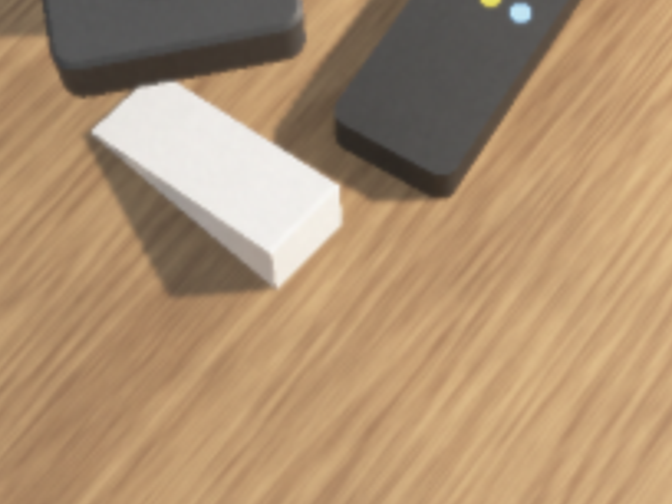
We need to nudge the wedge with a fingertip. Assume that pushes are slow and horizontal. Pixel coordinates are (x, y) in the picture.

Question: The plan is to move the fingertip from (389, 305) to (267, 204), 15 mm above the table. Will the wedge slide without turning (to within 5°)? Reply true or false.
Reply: true
